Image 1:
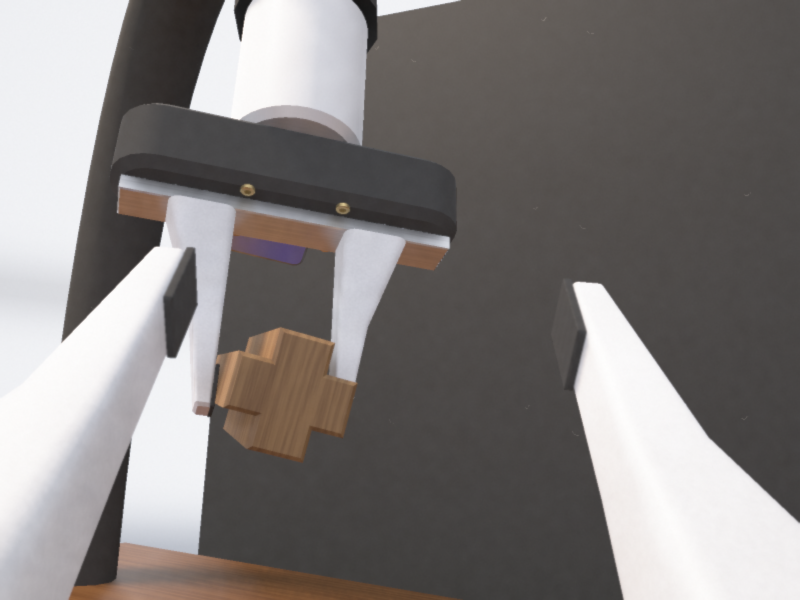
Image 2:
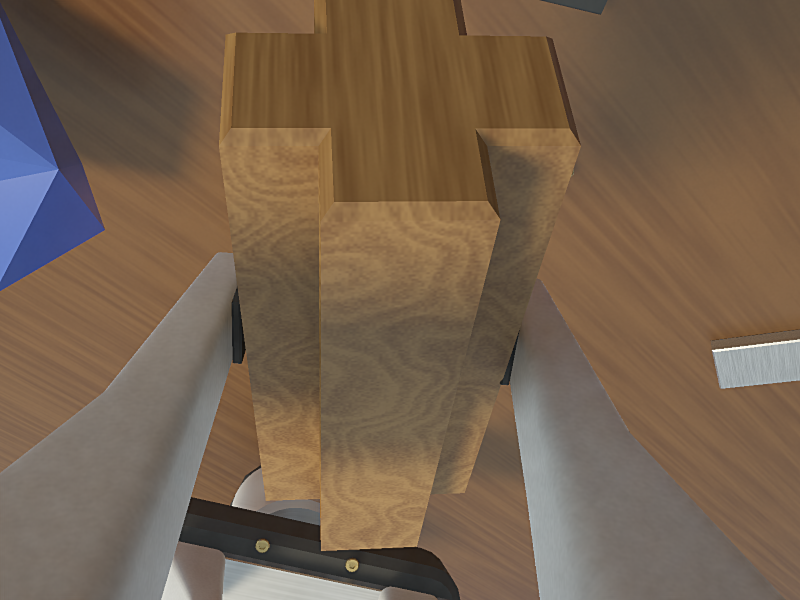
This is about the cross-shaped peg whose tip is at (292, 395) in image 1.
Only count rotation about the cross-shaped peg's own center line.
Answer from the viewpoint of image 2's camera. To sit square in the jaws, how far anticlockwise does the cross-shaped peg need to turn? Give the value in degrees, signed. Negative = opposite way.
-7
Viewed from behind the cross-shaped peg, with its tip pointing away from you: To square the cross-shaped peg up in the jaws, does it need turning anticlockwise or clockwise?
clockwise
